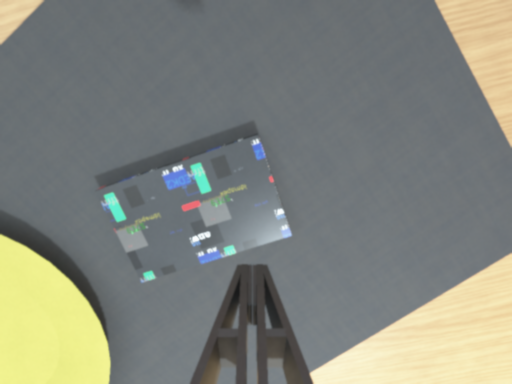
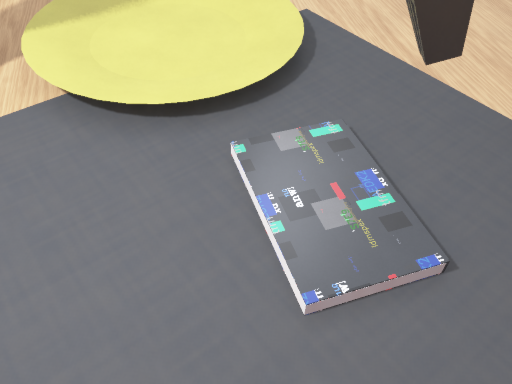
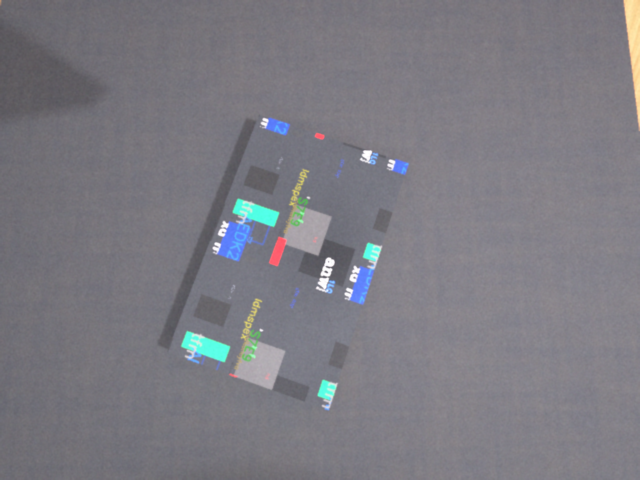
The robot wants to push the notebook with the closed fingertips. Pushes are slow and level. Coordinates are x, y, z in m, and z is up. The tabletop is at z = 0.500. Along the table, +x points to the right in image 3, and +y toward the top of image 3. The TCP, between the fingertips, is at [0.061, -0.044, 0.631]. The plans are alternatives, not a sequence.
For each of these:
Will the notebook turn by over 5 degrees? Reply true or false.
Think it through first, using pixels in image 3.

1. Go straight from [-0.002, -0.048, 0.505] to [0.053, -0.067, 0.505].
Center of mass: [292, 255]
Path: [199, 176] to [300, 210]
Looking along the push, its line passes 0.024 m left of the center of mass.
Pushing on the left turns it clockwise.
Answer: true

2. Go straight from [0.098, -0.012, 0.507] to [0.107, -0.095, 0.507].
Center of mass: [292, 255]
Path: [381, 112] to [403, 264]
Looking along the push, its line passes 0.057 m left of the center of mass.
Pushing on the left turns it clockwise.
Answer: true

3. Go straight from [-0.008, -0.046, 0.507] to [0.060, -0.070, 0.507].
Center of mass: [292, 255]
Path: [187, 172] to [313, 215]
Looking along the push, its line passes 0.024 m left of the center of mass.
Pushing on the left turns it clockwise.
Answer: true

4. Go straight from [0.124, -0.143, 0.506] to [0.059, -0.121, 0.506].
Center of mass: [292, 255]
Path: [438, 358] to [310, 313]
Looking along the push, its line passes 0.025 m left of the center of mass.
Pushing on the left turns it clockwise.
Answer: true

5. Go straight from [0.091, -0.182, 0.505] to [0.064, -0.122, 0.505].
Center of mass: [292, 255]
Path: [374, 440] to [320, 315]
Looking along the push, its line passes 0.001 m right of the center of mass.
The fingertip meets that side 47° from head-on, so it slides along it, and the force ends up left of the center of mass.
That turns it clockwise.
Answer: true
